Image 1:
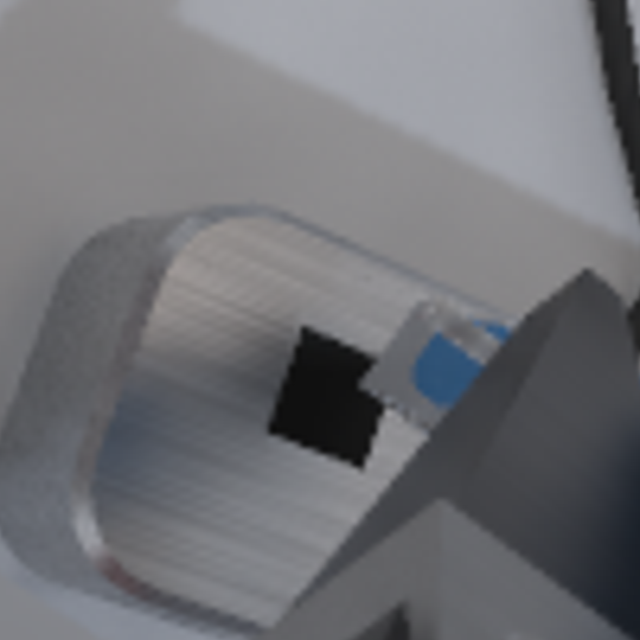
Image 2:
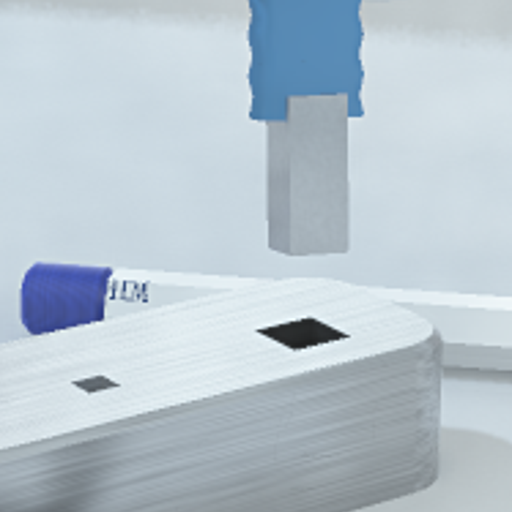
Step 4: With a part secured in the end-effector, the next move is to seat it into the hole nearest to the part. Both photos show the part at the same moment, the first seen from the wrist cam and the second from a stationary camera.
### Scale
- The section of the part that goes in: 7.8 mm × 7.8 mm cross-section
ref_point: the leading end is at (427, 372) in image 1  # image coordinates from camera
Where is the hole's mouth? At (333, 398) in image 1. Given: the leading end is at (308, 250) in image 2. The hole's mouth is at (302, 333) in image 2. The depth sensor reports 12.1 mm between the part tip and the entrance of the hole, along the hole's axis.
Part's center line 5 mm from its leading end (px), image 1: (449, 380)
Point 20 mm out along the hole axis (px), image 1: (455, 399)
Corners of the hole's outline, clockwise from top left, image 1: (303, 325), (399, 366), (363, 470), (265, 432)
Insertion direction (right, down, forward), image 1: [-0.61, 0.00, 0.80]
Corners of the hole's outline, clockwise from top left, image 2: (253, 330), (311, 316), (351, 336), (294, 350)
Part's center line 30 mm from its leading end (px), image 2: (305, 12)
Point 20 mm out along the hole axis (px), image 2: (303, 184)
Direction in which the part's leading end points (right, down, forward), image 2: [0.00, 0.99, 0.13]
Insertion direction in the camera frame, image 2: [-0.04, 0.95, 0.31]
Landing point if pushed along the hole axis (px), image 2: (307, 340)
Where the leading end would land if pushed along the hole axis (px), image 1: (355, 373)
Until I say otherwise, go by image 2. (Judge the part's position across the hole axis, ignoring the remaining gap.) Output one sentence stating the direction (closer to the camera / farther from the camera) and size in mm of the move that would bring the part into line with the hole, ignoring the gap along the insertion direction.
Move it 2.6 mm farther from the camera.
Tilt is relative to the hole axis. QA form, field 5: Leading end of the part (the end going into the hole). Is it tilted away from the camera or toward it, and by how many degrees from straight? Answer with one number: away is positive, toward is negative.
-11°
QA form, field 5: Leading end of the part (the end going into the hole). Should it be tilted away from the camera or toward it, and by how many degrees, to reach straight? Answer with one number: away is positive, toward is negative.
11°
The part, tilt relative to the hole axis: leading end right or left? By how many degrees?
Right, 1°
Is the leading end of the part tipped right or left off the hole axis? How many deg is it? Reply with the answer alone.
Right, 1°
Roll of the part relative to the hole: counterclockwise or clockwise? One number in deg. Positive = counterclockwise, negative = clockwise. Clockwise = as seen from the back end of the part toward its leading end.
-13
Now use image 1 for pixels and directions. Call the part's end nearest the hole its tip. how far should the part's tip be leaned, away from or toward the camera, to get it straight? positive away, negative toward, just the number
-9°
